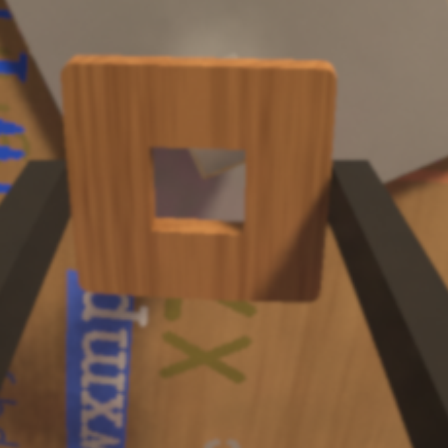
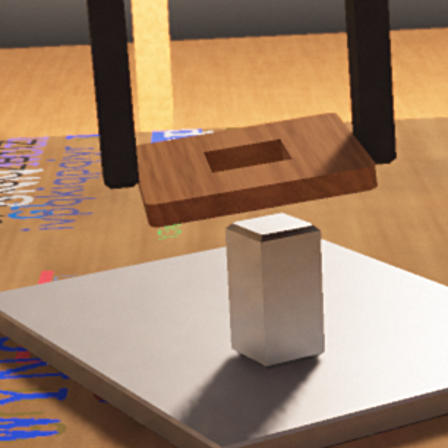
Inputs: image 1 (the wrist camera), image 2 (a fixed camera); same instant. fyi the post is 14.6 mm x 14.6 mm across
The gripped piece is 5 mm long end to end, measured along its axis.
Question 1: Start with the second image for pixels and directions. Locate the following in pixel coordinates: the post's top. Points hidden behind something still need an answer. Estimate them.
[272, 223]
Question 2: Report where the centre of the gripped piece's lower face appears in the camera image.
[250, 177]
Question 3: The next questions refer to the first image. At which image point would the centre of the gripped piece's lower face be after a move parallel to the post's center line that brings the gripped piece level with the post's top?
[198, 156]
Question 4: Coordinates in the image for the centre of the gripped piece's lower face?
[199, 179]
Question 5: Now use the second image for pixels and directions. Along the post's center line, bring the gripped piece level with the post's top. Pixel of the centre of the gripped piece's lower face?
[252, 230]
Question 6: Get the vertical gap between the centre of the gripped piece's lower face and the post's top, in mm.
11.1
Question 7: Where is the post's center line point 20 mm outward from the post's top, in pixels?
[268, 129]
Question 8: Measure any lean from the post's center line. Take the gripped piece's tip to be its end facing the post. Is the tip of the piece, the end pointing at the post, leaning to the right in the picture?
Yes
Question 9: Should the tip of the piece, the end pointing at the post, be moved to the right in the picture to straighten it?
No
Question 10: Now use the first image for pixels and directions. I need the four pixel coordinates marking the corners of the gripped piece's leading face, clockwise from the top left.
[67, 54], [335, 60], [318, 288], [84, 277]
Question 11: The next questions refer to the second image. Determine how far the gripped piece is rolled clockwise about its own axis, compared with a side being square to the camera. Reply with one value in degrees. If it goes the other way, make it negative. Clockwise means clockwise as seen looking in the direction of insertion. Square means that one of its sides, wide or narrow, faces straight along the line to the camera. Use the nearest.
-5
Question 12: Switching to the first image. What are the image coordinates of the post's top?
[223, 136]
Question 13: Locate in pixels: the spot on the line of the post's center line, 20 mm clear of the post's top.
[229, 178]
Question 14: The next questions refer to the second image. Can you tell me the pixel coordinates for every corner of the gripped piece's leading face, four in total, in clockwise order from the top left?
[133, 167], [338, 132], [380, 189], [149, 229]
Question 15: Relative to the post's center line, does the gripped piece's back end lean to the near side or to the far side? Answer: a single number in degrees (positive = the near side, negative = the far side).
3
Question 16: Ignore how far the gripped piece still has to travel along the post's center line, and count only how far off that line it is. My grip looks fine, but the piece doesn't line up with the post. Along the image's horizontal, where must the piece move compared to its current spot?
To the right of it.
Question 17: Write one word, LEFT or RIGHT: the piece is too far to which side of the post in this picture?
LEFT
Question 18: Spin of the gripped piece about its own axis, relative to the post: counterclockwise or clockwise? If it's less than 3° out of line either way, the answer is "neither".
clockwise
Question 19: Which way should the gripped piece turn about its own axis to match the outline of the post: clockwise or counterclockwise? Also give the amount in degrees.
23° counterclockwise
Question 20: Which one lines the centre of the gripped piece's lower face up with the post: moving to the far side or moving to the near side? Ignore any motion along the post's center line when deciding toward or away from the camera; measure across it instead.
far side
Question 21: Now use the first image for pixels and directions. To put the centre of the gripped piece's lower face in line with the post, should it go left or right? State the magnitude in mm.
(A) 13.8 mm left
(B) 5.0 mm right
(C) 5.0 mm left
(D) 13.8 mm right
B
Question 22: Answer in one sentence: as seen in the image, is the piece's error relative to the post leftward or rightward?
Its error is leftward.
